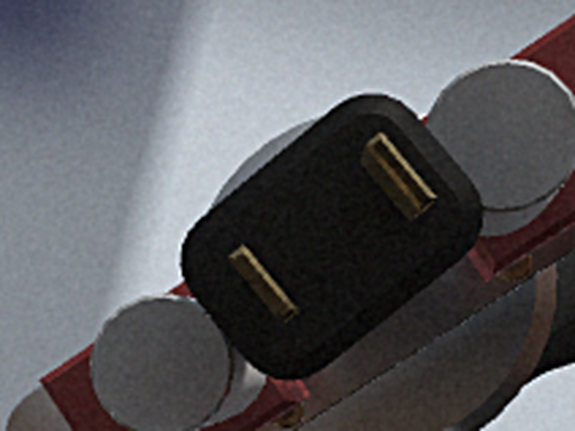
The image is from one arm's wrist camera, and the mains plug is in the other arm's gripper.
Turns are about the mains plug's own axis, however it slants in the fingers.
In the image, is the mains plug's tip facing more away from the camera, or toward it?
Toward
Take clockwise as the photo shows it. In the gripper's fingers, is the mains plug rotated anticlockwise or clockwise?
Anticlockwise
